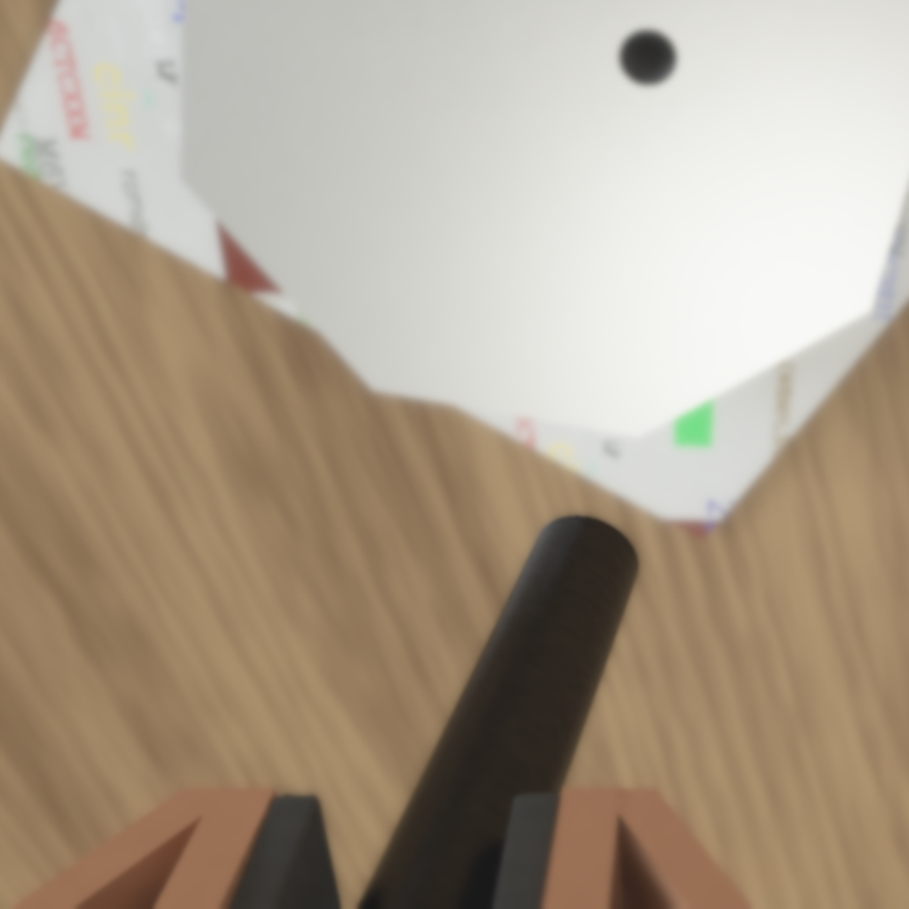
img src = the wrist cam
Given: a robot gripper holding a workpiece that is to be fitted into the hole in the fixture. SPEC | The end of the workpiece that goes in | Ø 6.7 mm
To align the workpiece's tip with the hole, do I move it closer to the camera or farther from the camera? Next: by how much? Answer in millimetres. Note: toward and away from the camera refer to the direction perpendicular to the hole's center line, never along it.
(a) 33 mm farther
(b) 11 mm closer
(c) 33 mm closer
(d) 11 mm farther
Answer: b

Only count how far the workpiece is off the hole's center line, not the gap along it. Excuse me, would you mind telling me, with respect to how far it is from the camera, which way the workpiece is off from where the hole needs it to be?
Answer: Too far from the camera

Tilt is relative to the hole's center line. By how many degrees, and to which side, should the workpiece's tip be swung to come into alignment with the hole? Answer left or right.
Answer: 10 degrees, left

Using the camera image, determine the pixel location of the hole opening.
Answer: [648, 58]

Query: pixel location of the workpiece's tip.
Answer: [586, 558]

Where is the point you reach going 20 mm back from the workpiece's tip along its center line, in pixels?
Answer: [465, 849]

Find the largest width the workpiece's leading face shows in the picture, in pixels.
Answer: 109 px

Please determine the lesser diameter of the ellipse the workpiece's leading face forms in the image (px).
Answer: 82 px

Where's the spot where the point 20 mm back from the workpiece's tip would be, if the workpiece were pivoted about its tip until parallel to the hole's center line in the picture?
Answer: [539, 855]

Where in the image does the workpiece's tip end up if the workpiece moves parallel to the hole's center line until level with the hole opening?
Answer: [651, 145]
